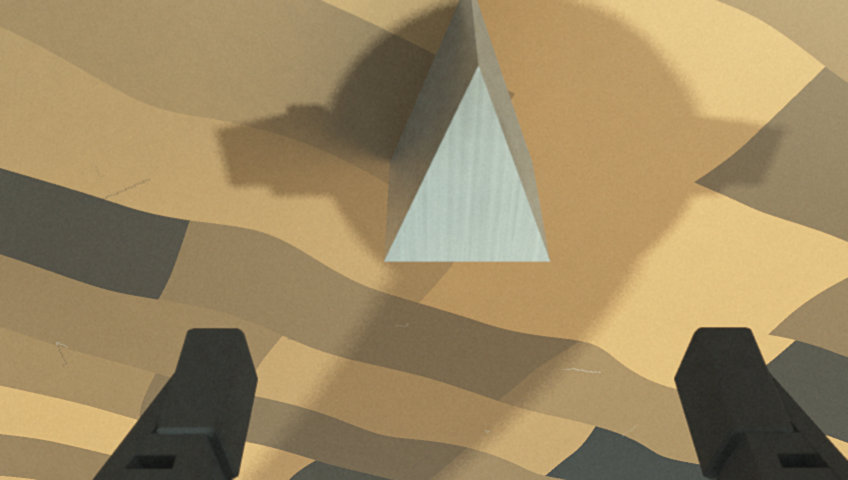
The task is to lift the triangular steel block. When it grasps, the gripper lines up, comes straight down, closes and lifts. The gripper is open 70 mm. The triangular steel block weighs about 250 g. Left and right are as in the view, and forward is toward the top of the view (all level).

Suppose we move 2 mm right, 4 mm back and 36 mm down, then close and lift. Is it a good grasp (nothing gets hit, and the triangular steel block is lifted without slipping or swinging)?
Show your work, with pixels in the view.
Open fingertips: (295, 220) and (638, 219)
Their height above the table: 38 mm
Way in: clear.
Between the pads: nothing. They close 3 mm short of it.
Answer: No.

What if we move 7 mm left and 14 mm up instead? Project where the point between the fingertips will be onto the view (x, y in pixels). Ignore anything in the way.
(422, 433)

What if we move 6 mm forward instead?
(468, 331)
